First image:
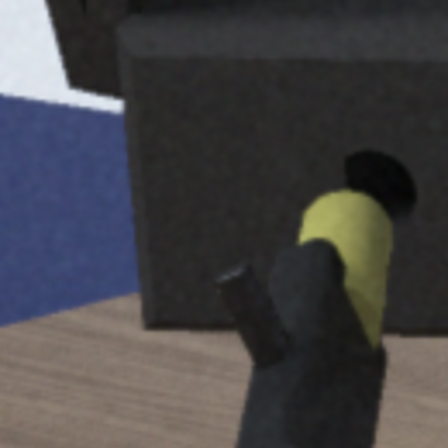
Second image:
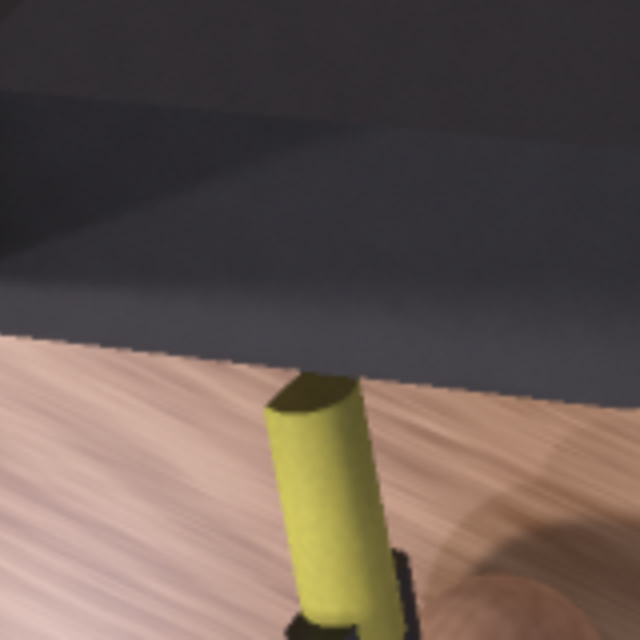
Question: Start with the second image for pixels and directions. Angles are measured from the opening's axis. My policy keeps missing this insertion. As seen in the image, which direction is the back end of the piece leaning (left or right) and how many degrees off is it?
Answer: Right, 10 degrees
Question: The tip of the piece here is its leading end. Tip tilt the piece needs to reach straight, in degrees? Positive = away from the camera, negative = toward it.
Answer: -4°
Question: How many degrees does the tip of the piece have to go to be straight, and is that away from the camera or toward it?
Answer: 4°, toward the camera
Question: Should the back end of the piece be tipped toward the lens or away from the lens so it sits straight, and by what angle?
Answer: Away from the lens, 4°
